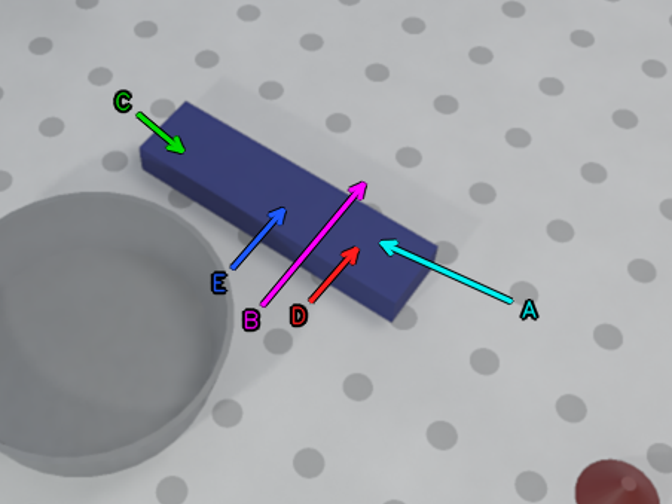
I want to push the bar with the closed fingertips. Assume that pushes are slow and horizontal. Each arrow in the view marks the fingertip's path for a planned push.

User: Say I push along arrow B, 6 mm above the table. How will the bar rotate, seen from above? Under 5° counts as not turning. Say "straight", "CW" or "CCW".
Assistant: CCW
